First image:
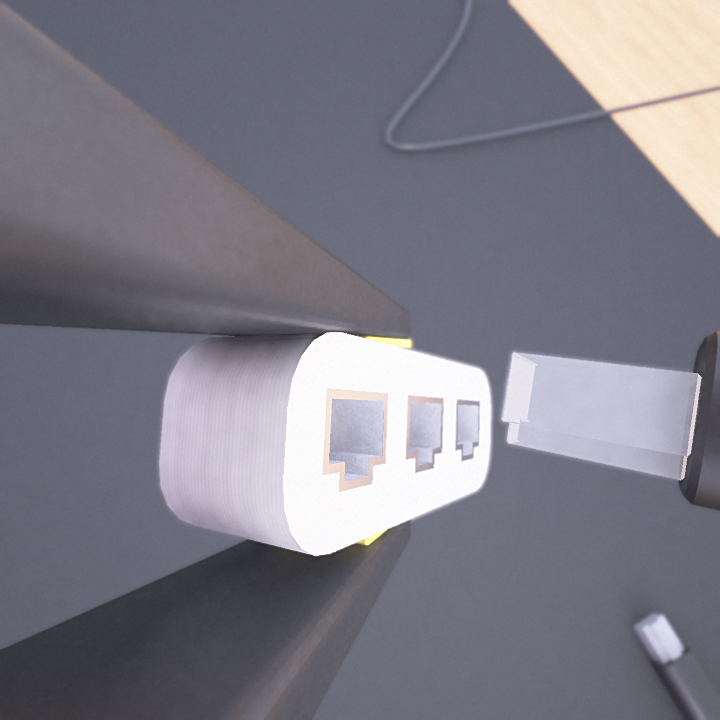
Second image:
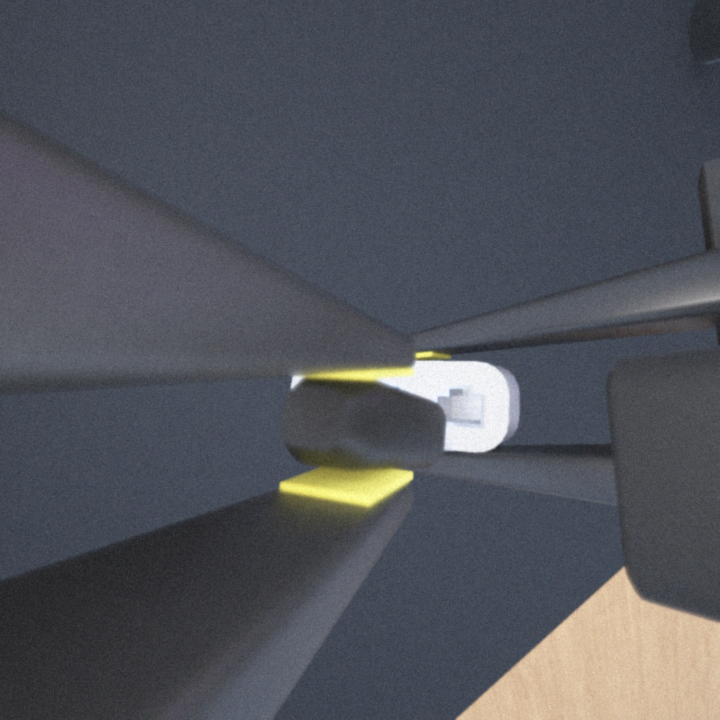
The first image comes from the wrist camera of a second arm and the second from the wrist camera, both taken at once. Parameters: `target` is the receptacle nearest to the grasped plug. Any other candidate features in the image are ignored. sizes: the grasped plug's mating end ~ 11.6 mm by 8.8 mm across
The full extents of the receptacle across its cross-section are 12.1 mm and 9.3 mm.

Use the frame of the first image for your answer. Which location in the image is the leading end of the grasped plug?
(519, 389)

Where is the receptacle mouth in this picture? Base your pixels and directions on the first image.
(358, 429)

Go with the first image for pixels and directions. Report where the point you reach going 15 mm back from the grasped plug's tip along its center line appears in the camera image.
(691, 416)

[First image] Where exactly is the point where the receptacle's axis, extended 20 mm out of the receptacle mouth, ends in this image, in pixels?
(532, 443)

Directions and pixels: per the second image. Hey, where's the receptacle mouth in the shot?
(458, 409)

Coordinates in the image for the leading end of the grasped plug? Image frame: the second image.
(429, 434)

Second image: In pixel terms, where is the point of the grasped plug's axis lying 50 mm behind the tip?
(325, 419)

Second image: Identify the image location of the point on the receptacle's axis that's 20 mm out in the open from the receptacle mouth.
(435, 413)

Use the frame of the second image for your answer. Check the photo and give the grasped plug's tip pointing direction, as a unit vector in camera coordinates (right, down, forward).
[0.43, 0.19, 0.89]

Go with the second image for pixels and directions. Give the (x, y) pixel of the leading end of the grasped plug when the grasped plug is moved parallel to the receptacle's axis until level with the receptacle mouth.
(451, 428)

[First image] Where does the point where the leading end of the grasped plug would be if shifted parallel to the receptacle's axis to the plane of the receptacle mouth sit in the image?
(368, 386)

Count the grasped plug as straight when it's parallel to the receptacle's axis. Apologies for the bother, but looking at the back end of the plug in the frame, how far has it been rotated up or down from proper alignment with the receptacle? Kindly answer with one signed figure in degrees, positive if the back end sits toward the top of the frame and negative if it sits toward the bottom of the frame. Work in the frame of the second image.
+7°

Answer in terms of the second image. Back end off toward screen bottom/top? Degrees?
Toward screen top, 7°

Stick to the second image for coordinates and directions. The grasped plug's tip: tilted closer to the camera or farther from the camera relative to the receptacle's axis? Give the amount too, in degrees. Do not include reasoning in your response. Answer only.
Farther, 2 degrees

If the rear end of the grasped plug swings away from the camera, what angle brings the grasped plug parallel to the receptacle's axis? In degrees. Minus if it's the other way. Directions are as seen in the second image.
2

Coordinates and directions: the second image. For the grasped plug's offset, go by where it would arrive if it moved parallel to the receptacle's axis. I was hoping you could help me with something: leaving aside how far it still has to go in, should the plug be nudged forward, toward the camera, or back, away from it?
forward
